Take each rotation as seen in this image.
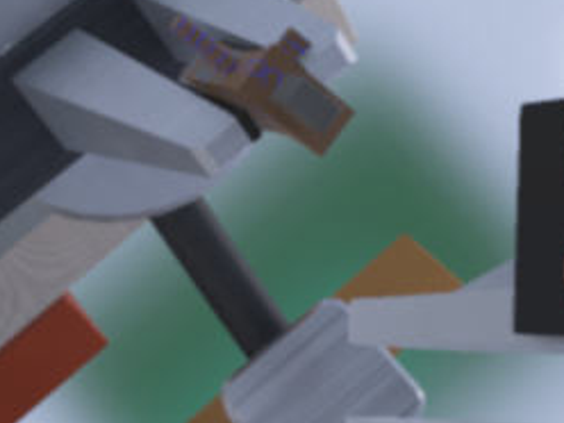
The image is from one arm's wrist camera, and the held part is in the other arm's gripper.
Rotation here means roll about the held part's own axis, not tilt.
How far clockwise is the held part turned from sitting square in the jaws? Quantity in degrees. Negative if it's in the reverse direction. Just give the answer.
-15
